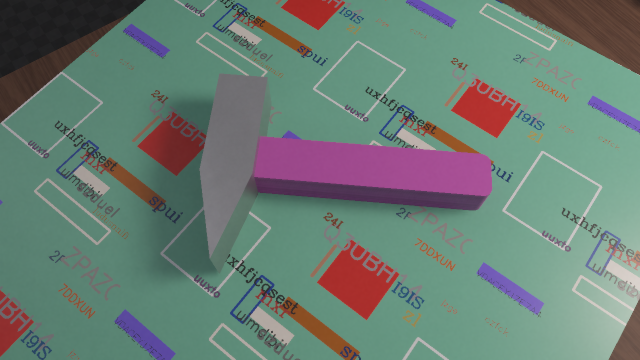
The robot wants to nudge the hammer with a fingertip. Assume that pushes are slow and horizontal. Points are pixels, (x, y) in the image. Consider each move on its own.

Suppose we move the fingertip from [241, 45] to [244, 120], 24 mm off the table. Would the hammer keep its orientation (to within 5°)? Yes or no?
Yes

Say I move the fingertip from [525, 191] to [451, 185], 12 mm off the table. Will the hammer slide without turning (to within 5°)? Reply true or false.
true

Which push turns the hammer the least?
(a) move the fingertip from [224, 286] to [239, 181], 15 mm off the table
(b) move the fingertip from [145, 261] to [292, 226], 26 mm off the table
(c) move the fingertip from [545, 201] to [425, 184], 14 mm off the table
(c)
